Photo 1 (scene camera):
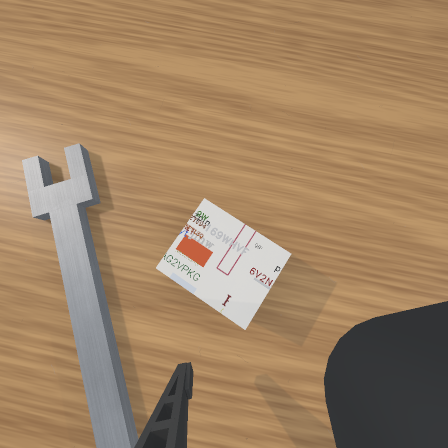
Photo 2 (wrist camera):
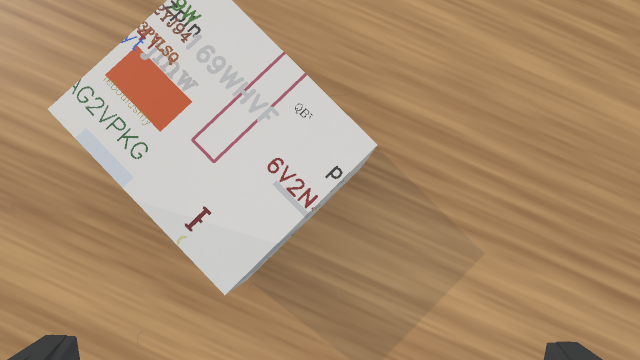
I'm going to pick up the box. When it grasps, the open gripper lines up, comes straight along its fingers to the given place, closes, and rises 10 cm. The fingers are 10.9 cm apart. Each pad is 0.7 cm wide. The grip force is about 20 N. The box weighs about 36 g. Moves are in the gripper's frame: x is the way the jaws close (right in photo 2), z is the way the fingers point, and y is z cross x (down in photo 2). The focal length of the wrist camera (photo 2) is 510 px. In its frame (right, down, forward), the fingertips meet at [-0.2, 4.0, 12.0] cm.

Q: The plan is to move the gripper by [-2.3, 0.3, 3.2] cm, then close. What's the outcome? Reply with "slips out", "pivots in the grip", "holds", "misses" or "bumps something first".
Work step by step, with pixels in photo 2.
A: Open fingertips: [50, 284] and [418, 289]
Their height above the table: 1.5 cm
Way in: clear.
The fingers overlap it by 0.3 cm from their tips.
They meet a corner or a slope.
That's too steep for friction to hold.
Answer: slips out

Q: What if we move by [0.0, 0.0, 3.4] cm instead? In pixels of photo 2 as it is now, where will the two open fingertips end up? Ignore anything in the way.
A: [129, 275] and [496, 280]
